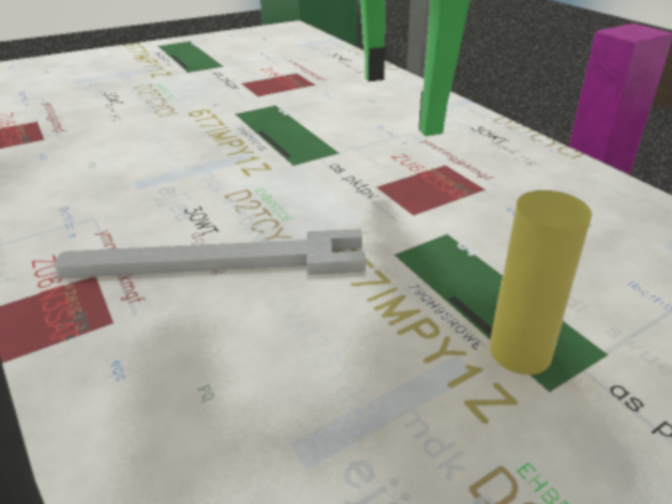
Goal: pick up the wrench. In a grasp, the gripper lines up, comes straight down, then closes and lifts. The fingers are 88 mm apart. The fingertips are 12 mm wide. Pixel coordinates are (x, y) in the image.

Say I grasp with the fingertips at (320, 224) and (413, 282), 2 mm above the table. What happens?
It swings in the fingers, since they grip too far from its center of mass.
